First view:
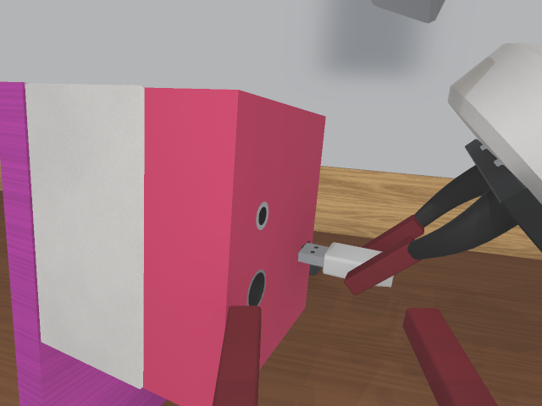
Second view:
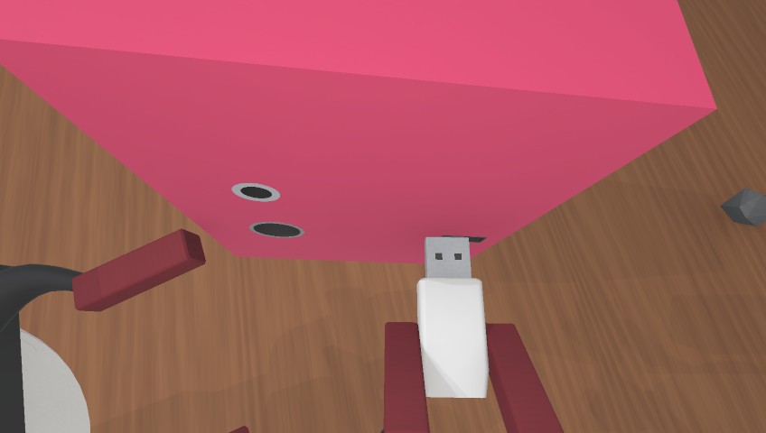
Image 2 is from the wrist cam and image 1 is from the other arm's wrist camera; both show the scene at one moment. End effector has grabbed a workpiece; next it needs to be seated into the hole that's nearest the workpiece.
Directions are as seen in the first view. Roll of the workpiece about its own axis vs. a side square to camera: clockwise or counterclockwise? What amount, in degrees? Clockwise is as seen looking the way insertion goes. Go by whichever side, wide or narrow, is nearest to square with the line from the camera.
Counterclockwise, 27°

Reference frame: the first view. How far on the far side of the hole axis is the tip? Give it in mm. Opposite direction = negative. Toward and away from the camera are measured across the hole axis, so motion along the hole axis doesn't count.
-4

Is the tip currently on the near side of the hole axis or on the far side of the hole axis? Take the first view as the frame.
Near side

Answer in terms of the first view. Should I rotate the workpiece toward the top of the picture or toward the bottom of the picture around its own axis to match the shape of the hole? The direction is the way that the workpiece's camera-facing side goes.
Up

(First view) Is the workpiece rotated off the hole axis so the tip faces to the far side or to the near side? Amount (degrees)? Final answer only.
0°

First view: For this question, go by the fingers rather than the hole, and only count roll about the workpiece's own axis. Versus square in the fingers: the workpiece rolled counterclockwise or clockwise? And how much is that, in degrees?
0°
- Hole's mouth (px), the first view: [305, 248]
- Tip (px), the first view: [302, 251]
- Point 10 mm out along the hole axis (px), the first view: [325, 253]
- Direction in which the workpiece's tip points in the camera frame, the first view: [-0.91, -0.15, 0.39]
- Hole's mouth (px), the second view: [462, 238]
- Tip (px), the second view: [446, 238]
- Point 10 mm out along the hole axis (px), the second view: [464, 273]
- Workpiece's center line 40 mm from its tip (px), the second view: [453, 394]
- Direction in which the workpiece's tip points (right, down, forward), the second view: [0.01, -0.94, 0.34]
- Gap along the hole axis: 0 mm
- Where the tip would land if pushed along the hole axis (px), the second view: [446, 238]
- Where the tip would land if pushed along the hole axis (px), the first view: [301, 251]

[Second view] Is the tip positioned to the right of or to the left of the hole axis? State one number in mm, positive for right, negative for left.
-5

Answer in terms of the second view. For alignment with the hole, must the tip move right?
Yes
